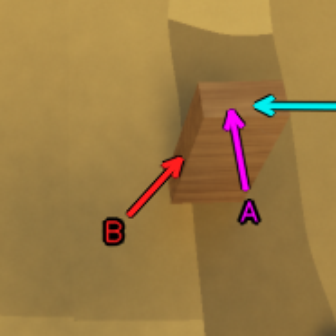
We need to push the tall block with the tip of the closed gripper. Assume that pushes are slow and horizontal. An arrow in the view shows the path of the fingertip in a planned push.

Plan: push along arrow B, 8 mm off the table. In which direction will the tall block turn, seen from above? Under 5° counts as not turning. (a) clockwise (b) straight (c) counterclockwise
a
